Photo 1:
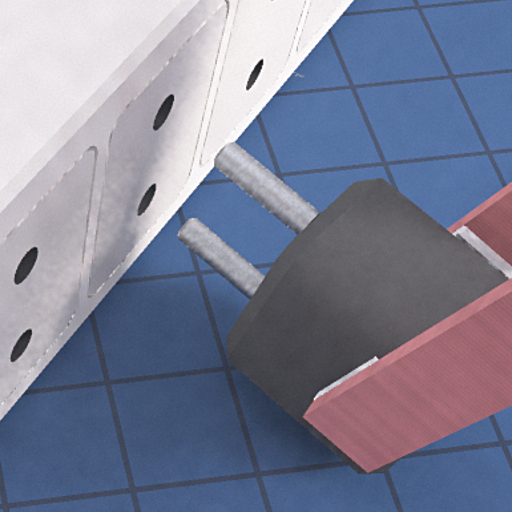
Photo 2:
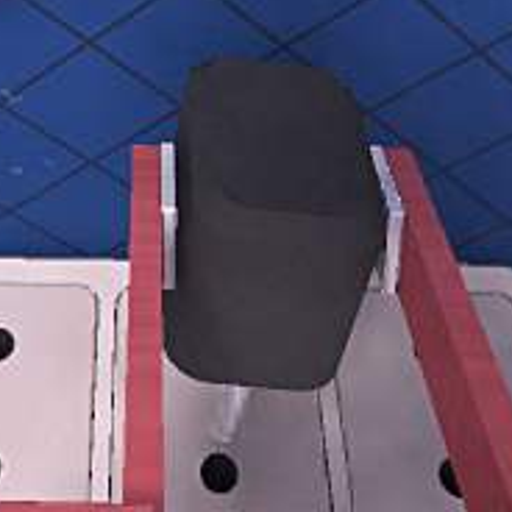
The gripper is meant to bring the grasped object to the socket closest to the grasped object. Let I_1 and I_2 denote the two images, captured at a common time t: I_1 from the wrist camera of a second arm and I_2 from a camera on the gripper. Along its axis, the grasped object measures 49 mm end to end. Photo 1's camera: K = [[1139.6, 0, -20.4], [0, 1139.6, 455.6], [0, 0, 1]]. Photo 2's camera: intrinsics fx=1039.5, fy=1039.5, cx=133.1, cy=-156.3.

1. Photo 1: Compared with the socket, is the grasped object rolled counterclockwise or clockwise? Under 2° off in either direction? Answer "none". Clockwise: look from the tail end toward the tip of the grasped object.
none
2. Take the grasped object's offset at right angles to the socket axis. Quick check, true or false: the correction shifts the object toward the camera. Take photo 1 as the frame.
True
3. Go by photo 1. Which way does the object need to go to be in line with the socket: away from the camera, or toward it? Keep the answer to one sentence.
It needs to go toward the camera.
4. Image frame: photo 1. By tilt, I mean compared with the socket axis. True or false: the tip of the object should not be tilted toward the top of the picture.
True
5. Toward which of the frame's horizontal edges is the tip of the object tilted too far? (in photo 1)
Toward the top edge
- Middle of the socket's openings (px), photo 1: (154, 158)
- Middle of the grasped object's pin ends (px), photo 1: (202, 191)
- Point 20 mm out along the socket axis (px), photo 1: (267, 216)
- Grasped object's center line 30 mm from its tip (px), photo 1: (352, 316)
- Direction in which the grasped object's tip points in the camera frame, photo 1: [-0.71, -0.67, 0.20]
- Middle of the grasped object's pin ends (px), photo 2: (219, 370)
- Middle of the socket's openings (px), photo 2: (216, 407)
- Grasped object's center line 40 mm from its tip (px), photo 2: (271, 182)
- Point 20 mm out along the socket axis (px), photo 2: (222, 342)
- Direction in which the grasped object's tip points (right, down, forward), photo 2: [-0.14, 0.87, 0.47]
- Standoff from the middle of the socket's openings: 9.0 mm
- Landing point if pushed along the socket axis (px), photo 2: (216, 398)
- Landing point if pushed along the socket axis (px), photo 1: (153, 165)
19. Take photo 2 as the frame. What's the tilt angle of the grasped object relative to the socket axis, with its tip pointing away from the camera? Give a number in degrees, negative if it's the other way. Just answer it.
-10
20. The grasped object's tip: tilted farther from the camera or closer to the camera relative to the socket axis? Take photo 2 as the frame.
Closer
